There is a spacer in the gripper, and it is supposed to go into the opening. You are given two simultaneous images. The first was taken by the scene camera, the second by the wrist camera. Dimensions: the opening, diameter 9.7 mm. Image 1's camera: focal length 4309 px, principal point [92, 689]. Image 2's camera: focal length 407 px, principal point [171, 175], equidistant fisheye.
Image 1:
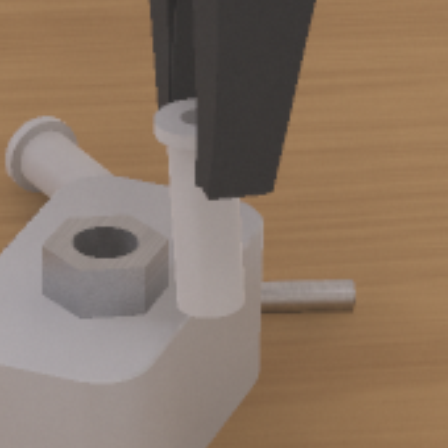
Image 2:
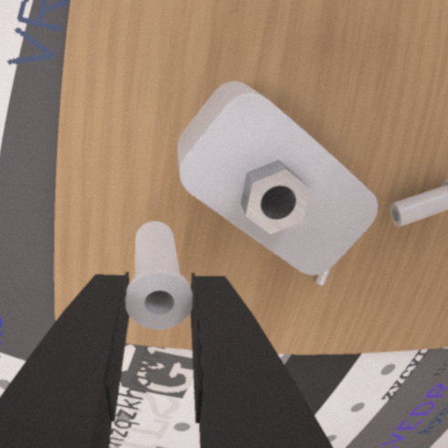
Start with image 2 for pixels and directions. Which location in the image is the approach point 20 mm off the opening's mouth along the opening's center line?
[300, 239]
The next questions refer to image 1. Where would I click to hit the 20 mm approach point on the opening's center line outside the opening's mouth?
[106, 117]
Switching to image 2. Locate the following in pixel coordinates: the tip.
[154, 238]
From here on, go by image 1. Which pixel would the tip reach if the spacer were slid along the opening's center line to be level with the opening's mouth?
[210, 343]
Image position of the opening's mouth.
[105, 242]
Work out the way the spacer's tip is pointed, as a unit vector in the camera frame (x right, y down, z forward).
[0.07, 0.85, 0.52]
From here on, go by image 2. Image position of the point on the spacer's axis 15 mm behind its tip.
[156, 268]
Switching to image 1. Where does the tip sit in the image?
[211, 302]
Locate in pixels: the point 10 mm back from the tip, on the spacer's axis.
[207, 236]
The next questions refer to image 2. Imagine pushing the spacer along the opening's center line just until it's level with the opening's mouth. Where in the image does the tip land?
[155, 226]
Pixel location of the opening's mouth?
[278, 202]
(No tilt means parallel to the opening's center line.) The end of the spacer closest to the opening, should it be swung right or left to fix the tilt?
It should be swung right.
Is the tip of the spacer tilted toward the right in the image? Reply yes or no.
no
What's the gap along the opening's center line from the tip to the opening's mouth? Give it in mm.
6 mm
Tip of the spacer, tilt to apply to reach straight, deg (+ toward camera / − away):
2°
